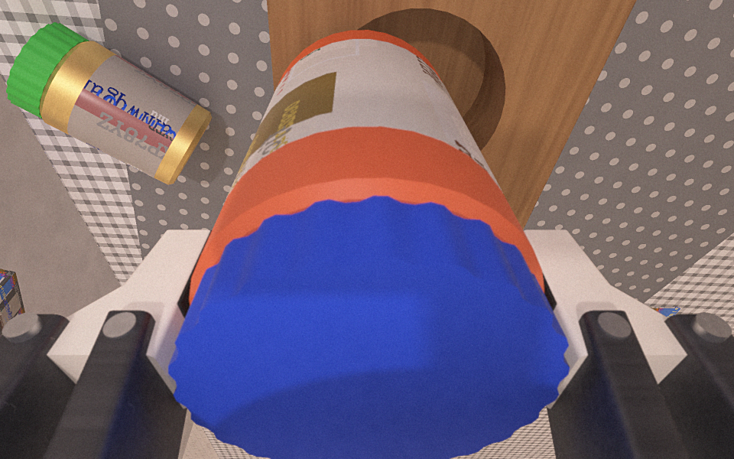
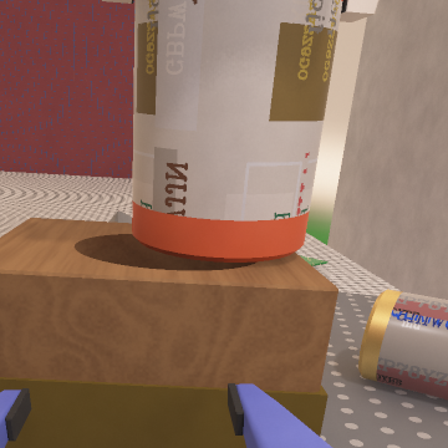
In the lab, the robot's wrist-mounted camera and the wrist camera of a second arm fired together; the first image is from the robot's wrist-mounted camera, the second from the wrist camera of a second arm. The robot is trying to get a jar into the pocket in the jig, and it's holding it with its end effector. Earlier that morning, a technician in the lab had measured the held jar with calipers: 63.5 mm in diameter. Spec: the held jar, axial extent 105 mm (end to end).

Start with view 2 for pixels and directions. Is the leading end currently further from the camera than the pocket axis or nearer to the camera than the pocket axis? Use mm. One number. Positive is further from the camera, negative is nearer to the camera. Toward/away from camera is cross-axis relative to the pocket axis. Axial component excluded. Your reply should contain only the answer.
+6.1
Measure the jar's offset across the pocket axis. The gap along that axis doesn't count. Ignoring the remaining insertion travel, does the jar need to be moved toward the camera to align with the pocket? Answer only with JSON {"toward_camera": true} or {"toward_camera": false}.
{"toward_camera": true}
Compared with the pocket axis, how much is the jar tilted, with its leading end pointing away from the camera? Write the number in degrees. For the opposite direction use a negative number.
+4
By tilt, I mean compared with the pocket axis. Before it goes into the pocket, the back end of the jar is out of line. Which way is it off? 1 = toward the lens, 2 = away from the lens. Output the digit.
1
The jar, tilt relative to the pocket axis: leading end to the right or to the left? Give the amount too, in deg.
right, 1°
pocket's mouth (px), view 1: (411, 110)
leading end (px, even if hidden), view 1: (360, 123)
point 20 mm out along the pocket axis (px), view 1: (416, 138)
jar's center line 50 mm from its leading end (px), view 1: (363, 200)
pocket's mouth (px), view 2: (167, 249)
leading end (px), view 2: (216, 239)
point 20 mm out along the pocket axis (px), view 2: (171, 192)
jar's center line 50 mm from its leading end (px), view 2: (229, 89)
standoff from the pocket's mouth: 3.8 mm
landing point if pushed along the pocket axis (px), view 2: (215, 249)
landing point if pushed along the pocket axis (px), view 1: (361, 118)
